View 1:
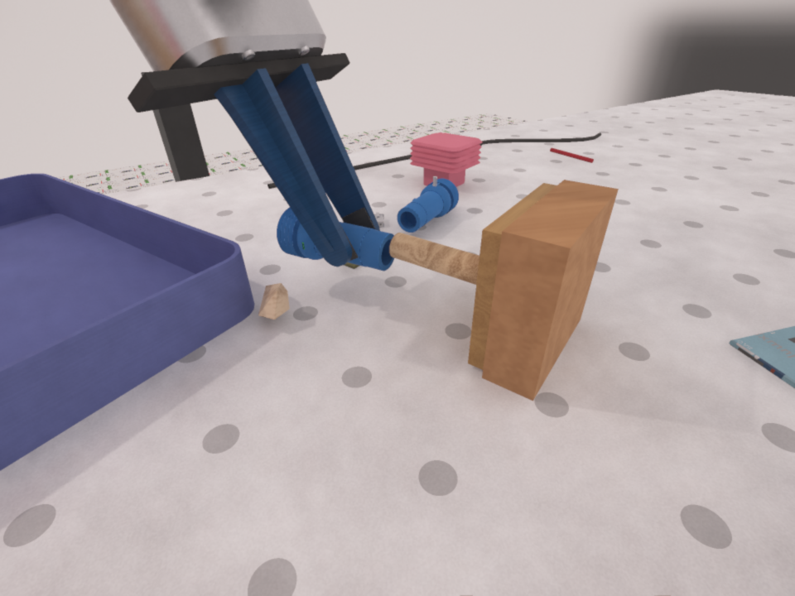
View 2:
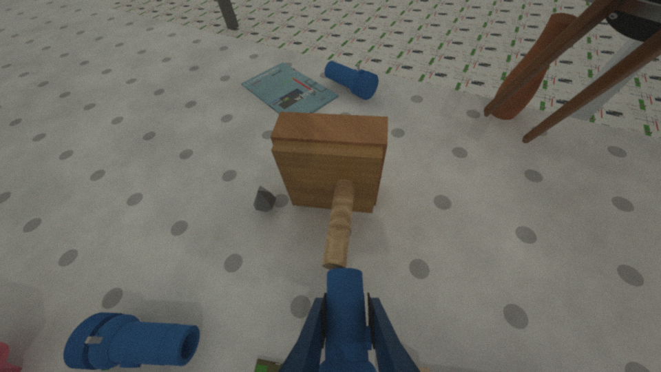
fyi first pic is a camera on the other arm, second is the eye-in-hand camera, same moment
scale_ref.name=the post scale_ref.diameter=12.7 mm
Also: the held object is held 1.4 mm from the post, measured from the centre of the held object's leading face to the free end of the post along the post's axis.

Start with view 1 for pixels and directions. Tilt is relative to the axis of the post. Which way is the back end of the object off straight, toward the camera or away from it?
Toward the camera, by 7°.
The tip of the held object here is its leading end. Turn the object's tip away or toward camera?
toward
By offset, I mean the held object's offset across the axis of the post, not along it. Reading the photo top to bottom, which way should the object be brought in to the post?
Toward the top
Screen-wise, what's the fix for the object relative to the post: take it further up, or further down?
Take it further up on the screen.
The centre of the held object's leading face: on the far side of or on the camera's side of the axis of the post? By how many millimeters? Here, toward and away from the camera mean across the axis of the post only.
4 mm to the camera's side
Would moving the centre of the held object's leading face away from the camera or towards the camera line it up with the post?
Away
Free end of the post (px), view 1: x=397, y=245
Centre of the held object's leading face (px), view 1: x=388, y=252
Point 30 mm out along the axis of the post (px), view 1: x=350, y=230
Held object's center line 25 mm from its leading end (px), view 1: x=345, y=242
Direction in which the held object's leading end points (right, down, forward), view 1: [0.88, 0.25, -0.40]
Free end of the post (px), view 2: x=334, y=267
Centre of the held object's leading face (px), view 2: x=344, y=272
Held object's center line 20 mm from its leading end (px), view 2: x=345, y=315
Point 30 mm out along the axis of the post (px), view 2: x=325, y=334
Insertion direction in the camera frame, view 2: [0.15, -0.82, 0.55]
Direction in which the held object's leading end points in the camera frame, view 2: [0.01, -0.83, 0.56]
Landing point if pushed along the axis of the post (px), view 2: x=344, y=269
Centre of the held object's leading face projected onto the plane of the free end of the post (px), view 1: x=390, y=253
